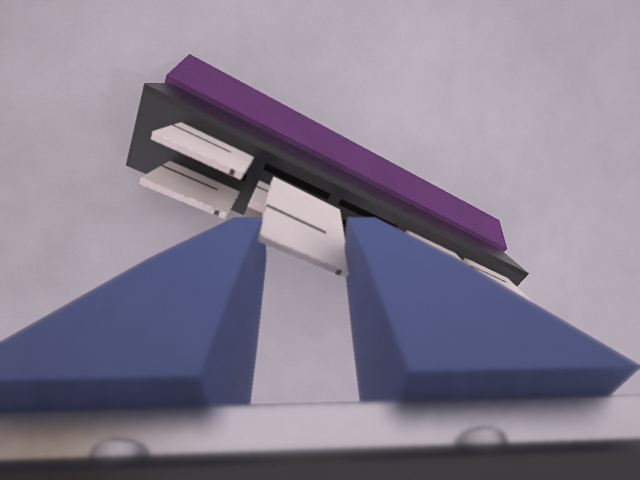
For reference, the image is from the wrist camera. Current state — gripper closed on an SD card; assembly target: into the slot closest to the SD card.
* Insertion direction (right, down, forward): [-0.05, -0.46, 0.89]

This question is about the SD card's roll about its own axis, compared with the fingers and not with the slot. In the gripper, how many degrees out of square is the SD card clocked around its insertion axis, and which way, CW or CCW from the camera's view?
28° CW

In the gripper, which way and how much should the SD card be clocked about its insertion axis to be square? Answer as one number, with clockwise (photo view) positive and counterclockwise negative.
-28°
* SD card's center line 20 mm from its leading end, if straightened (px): (307, 221)
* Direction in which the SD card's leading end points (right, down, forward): [-0.03, -0.57, 0.82]
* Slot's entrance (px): (297, 182)
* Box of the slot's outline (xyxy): [263, 162, 330, 199]
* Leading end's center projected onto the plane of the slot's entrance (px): (306, 188)

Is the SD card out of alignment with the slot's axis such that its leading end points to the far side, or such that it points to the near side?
Near side
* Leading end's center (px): (306, 196)

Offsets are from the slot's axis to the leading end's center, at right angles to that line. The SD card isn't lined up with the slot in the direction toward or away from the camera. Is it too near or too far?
Too far

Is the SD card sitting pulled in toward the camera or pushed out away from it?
Pushed out away from the camera, 2.1 mm.

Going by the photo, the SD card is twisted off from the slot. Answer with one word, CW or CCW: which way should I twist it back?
CCW

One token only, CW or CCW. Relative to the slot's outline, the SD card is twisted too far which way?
CW

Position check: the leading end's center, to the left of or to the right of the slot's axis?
Right
